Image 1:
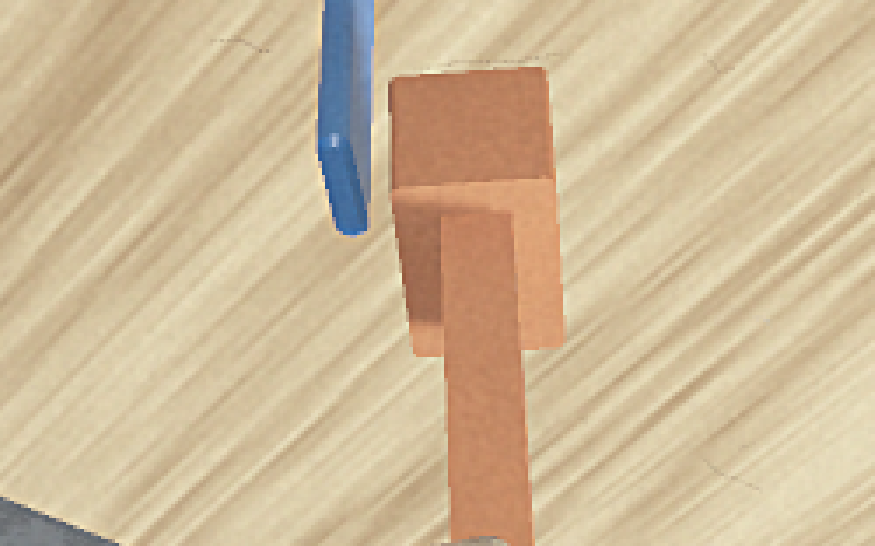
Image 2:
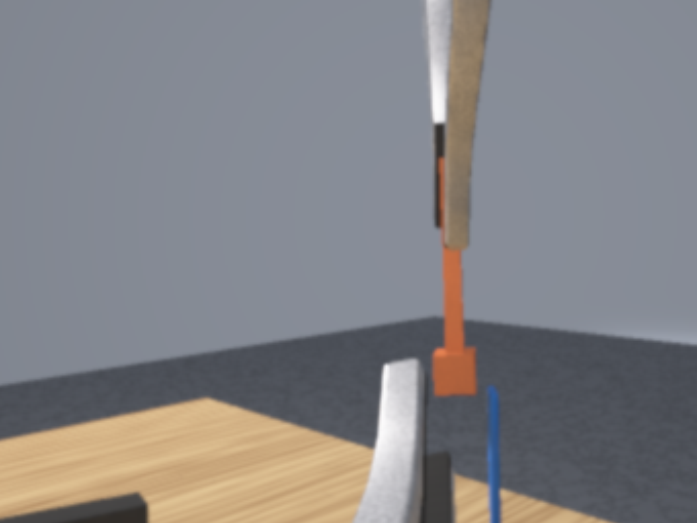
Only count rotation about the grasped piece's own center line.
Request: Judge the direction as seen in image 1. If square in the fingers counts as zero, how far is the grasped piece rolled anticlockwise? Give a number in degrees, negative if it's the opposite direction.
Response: -10

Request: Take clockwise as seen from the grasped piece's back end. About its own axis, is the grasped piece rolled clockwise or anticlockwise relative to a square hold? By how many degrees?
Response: clockwise, 10 degrees

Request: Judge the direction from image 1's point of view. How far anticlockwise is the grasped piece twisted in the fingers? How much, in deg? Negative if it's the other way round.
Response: -10
